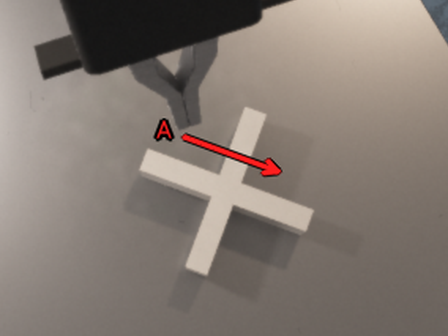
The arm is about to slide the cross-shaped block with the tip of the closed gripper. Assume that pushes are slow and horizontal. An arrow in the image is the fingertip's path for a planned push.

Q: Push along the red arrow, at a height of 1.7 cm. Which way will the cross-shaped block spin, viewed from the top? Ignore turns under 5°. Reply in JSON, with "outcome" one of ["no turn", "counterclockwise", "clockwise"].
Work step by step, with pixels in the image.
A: The push goes from (184, 137) to (277, 171).
In the image, it goes mostly right.
The center of mass is at (225, 192).
The push's line passes above the center of mass.
Pushing right, above the center of mass, turns it clockwise.
Answer: {"outcome": "clockwise"}
